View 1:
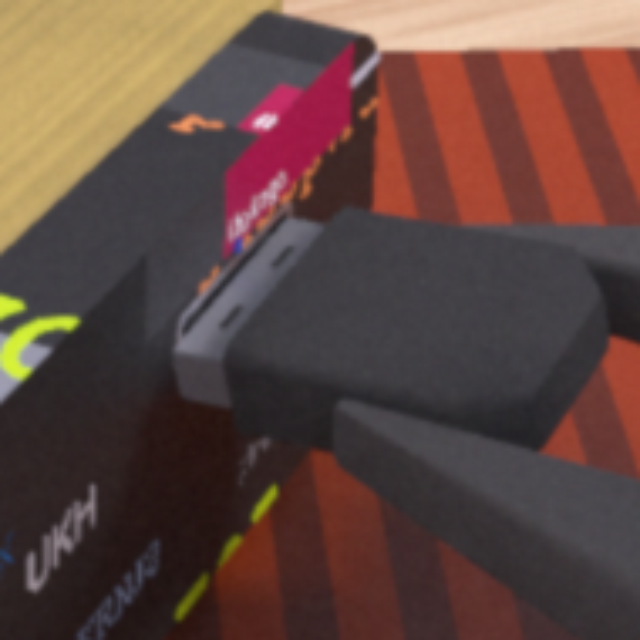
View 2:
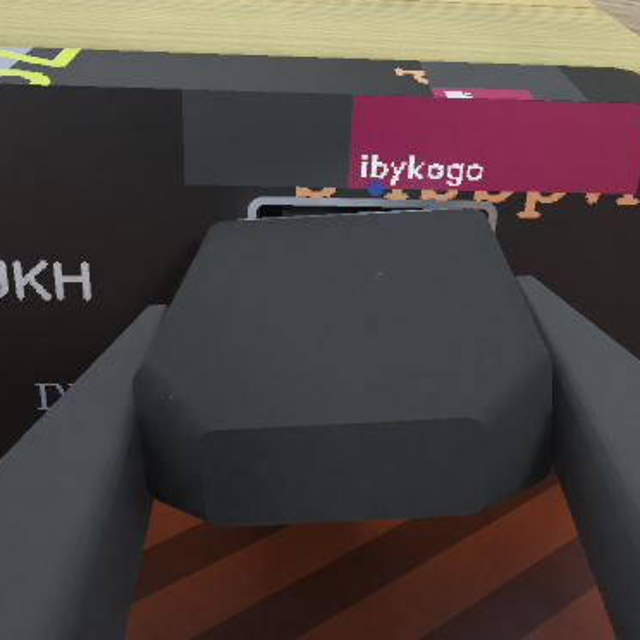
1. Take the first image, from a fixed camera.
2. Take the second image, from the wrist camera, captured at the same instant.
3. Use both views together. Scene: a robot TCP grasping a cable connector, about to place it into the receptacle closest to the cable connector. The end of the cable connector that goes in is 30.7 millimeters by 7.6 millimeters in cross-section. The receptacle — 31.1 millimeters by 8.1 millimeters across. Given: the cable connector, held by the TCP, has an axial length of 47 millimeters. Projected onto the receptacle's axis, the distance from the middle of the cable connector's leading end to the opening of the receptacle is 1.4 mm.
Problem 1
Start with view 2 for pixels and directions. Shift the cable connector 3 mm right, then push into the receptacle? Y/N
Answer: No. Swing the cable connector's back end 2° right and 9° farther from the camera, pivoting on its leading end. Roll it 6° clockwise, as seen from its back end. Then make that move, and slide it straight in.
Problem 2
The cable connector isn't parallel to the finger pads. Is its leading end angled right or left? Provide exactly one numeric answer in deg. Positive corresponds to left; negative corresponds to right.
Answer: -3
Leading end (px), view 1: (235, 305)
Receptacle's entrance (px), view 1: (236, 289)
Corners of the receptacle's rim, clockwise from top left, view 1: (288, 206), (286, 257), (180, 377), (181, 323)
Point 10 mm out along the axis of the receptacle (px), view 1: (305, 309)
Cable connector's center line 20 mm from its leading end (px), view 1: (372, 332)
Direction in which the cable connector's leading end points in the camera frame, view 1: [-0.86, -0.09, 0.50]
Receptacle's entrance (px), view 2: (372, 233)
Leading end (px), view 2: (350, 239)
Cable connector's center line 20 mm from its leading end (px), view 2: (348, 308)
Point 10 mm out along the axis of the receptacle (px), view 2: (378, 273)
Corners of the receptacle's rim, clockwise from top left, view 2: (256, 204), (489, 208), (482, 260), (256, 257)
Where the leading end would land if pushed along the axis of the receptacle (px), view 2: (350, 234)
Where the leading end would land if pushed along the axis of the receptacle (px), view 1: (225, 302)
